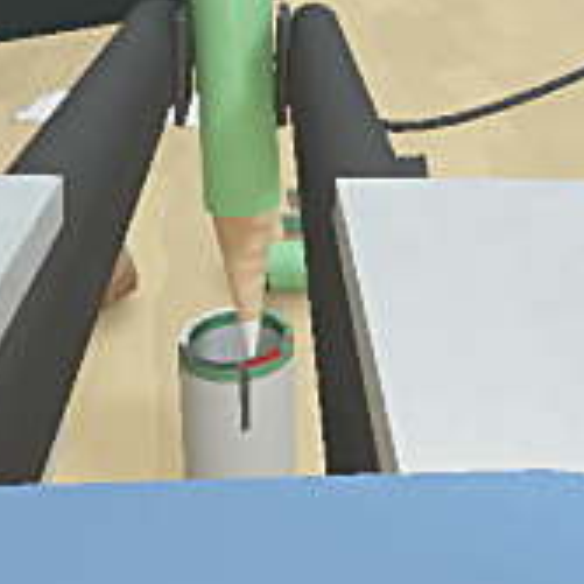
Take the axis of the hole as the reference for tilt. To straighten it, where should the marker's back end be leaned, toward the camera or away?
It should be leaned toward the camera.
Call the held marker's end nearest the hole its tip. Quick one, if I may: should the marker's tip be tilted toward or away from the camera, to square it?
Away
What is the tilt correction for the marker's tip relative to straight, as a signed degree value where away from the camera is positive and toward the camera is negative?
+2°
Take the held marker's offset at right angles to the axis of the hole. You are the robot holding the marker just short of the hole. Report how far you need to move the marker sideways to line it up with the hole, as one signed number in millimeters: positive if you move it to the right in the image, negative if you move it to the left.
-2.4 mm
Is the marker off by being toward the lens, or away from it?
Toward the lens, 9.1 mm.
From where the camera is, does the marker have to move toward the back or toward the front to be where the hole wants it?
back
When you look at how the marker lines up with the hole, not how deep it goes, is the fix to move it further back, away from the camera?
Yes
